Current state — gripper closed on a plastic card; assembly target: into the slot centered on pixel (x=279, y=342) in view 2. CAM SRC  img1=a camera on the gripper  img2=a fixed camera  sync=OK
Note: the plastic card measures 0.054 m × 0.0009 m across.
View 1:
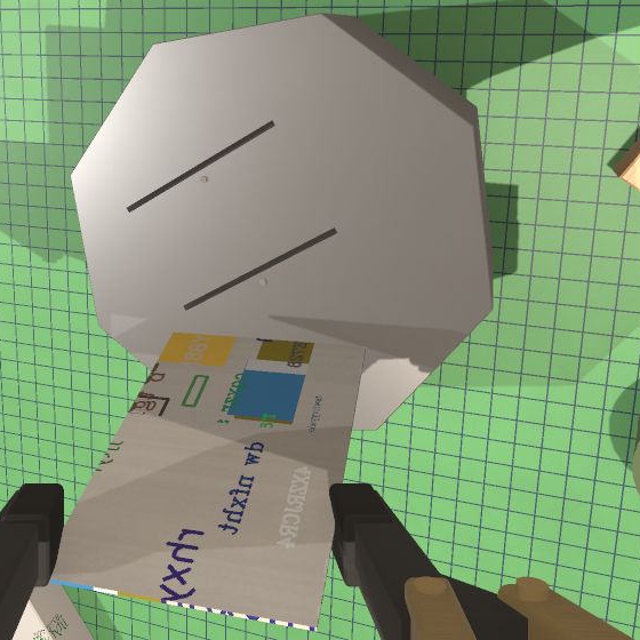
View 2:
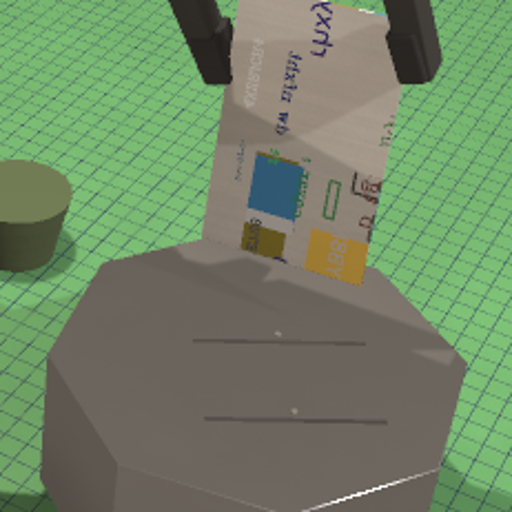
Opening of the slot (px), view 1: [256, 271]
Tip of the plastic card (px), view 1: [266, 340]
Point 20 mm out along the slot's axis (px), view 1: [237, 291]
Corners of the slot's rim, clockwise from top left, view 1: [184, 305], [332, 228], [336, 233], [187, 310]
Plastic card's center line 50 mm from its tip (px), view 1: [219, 465]
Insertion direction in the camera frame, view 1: [0.34, -0.20, 0.92]
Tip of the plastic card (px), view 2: [279, 261]
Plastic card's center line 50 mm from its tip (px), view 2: [306, 114]
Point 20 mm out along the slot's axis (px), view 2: [287, 293]
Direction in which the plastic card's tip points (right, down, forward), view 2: [-0.10, 0.91, 0.40]
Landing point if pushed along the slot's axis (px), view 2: [271, 310]
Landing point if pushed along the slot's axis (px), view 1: [284, 315]
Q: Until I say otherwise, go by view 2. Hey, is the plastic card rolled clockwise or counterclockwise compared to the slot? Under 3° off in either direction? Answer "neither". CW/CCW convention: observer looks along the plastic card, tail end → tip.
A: Clockwise
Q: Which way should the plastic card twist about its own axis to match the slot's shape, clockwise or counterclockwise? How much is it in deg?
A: Counterclockwise, 30°
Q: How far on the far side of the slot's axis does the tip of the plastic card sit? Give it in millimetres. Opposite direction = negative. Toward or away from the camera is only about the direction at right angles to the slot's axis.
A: 15.0
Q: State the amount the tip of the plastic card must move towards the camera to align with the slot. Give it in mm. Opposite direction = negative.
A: 15.0
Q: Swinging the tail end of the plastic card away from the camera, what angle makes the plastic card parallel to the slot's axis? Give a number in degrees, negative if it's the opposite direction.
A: -13
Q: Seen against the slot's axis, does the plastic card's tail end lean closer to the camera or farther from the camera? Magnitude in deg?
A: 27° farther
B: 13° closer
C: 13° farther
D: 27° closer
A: C
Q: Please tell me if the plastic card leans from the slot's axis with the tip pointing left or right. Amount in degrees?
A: Left, 1°
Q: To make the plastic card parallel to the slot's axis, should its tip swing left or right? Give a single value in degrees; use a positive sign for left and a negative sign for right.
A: -1
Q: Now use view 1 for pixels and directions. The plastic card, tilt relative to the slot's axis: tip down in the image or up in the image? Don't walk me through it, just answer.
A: Up
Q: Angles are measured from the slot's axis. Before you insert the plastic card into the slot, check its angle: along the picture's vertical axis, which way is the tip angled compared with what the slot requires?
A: Up
